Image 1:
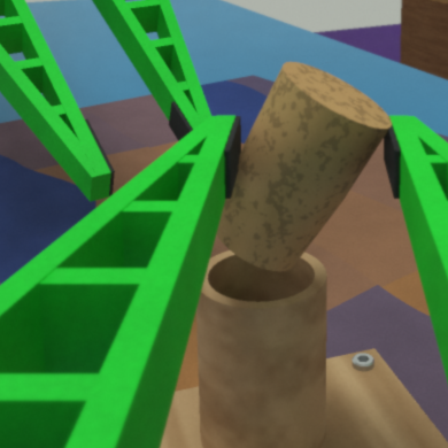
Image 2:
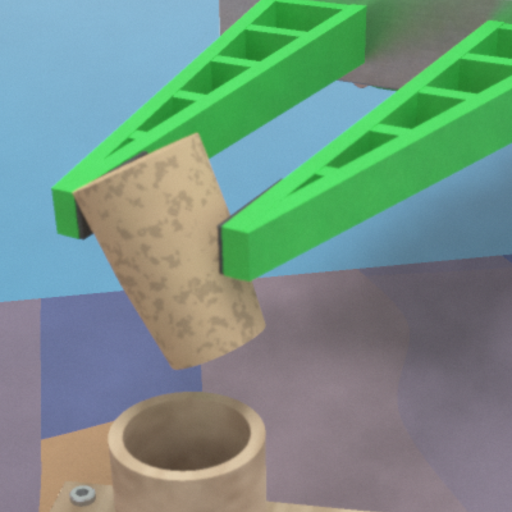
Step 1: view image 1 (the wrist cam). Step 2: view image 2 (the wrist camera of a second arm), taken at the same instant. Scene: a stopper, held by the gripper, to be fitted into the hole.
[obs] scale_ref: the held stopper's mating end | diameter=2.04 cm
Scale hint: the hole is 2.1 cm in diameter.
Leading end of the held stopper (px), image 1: (254, 240)
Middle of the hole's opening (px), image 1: (261, 274)
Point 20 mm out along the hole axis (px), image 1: (260, 178)
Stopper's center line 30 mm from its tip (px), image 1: (332, 102)
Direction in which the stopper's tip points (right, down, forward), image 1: [-0.47, 0.86, 0.21]
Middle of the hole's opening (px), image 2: (186, 433)
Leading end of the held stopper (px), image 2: (218, 345)
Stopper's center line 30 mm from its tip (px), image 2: (139, 172)
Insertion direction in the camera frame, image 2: [0.04, 0.81, 0.58]
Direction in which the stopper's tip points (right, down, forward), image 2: [0.41, 0.87, 0.28]
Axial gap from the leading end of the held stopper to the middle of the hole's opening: 11.7 mm
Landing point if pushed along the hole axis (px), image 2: (220, 406)
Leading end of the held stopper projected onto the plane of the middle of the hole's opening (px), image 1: (255, 299)
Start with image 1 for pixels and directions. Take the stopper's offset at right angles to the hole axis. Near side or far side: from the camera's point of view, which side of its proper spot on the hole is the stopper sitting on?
Near side
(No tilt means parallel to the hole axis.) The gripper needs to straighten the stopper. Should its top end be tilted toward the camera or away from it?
away
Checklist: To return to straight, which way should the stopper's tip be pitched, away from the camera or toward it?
The tip should be pitched 4° toward the camera.
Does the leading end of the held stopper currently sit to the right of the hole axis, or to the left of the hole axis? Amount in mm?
Left, 1.2 mm
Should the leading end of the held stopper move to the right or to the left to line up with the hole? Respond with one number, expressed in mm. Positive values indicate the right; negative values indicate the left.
1.2
